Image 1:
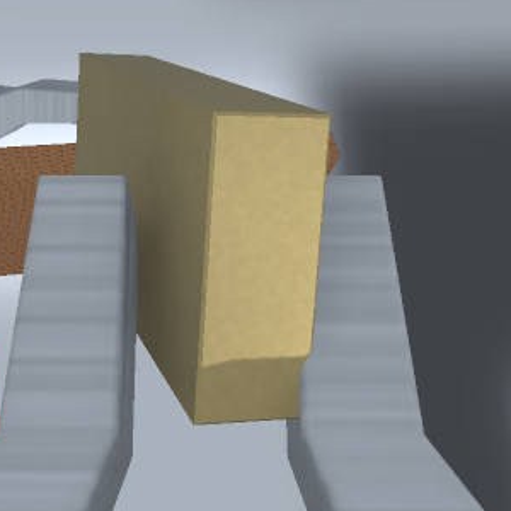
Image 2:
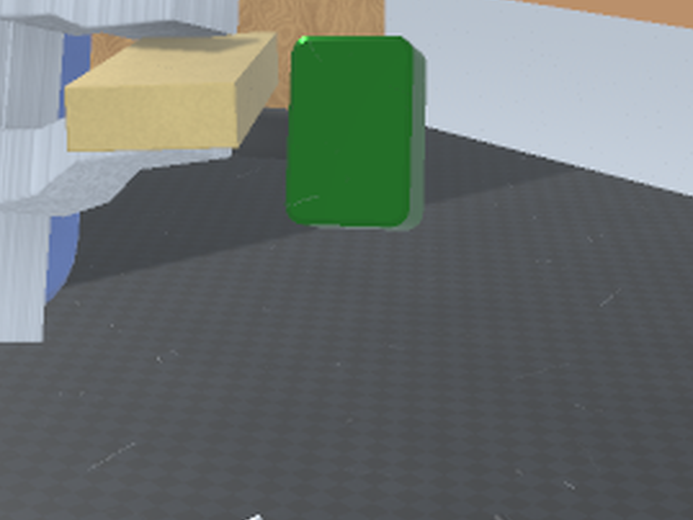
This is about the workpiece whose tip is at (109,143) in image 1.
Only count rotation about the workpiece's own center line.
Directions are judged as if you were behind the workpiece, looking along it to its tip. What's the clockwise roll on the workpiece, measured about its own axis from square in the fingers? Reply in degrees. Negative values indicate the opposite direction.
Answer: 4
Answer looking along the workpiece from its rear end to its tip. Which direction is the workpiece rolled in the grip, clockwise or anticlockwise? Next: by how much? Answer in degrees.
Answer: Clockwise, 4°
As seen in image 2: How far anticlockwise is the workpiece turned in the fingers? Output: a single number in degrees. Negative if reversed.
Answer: 4
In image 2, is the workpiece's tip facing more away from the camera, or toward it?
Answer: Toward
